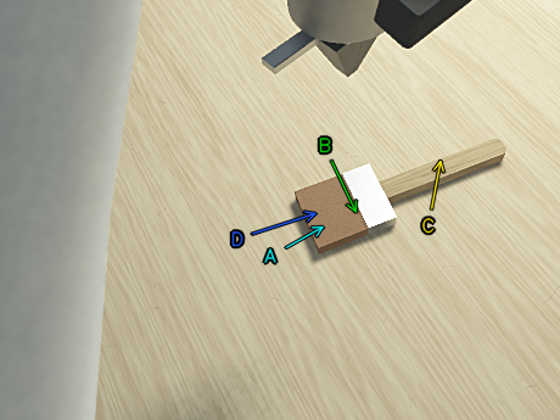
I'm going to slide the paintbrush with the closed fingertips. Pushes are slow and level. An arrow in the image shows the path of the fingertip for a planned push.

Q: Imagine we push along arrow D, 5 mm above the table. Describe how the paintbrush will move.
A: It slides along with almost no turn.
